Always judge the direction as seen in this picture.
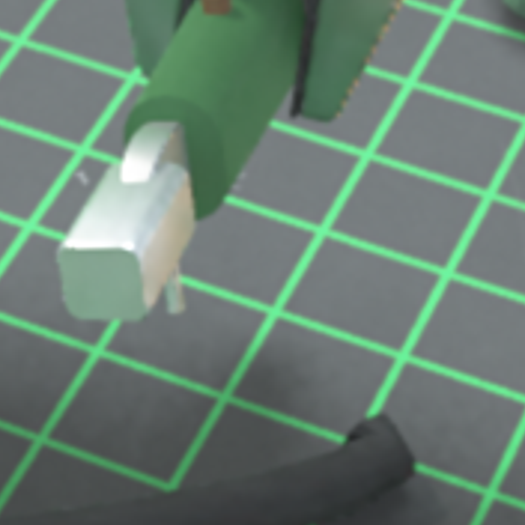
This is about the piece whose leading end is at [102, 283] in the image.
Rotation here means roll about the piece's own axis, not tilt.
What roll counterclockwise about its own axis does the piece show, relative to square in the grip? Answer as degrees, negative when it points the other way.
15
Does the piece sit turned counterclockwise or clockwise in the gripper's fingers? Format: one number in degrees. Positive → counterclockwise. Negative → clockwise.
15
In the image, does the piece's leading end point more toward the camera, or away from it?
toward
